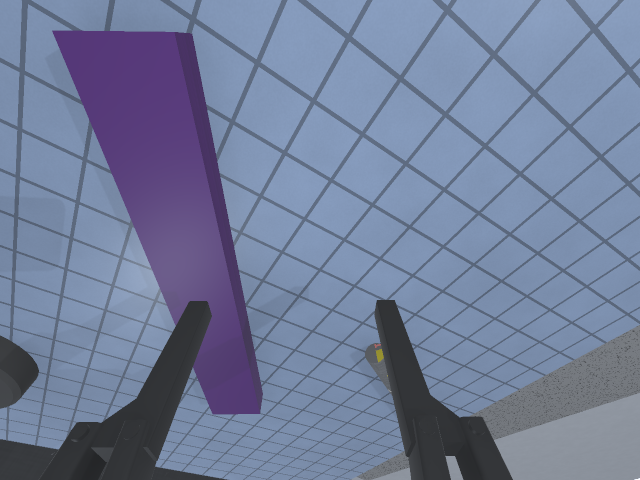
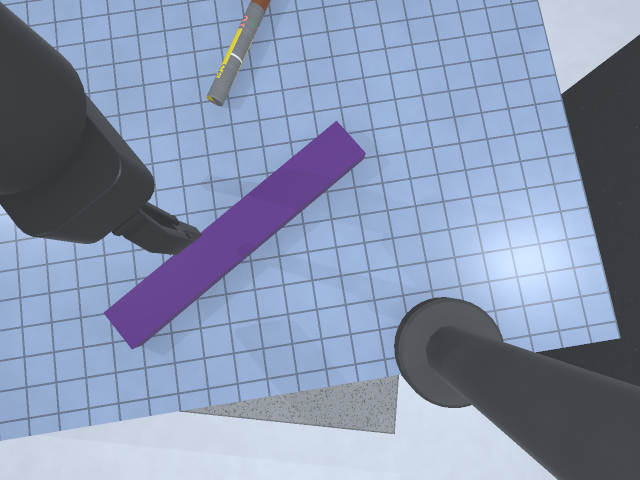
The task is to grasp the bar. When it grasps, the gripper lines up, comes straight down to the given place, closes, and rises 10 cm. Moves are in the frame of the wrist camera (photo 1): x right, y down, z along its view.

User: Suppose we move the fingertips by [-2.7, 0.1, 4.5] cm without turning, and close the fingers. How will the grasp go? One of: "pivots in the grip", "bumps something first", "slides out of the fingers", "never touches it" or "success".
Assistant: bumps something first

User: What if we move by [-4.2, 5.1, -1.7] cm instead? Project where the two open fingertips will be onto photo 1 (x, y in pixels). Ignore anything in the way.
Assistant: [89, 445] and [279, 442]

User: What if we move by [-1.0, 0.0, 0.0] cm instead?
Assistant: [188, 309] and [354, 307]

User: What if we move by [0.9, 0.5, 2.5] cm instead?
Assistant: [243, 306] and [382, 305]

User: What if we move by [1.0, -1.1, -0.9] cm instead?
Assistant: [225, 288] and [402, 287]

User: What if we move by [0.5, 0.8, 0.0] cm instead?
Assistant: [221, 326] and [386, 325]

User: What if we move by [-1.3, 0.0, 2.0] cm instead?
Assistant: [199, 299] and [343, 299]
